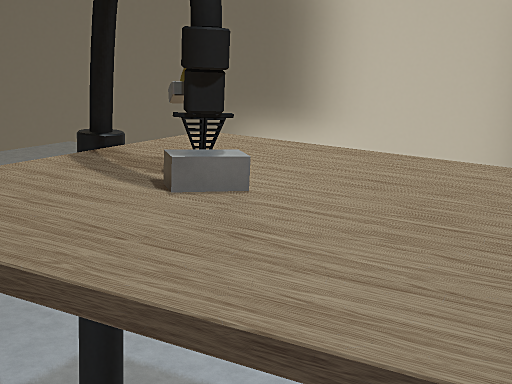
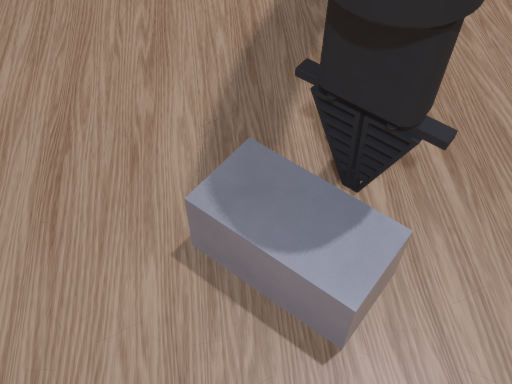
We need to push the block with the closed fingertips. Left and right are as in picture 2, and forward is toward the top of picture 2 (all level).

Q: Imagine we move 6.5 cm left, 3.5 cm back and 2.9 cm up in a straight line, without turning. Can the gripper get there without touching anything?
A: No.
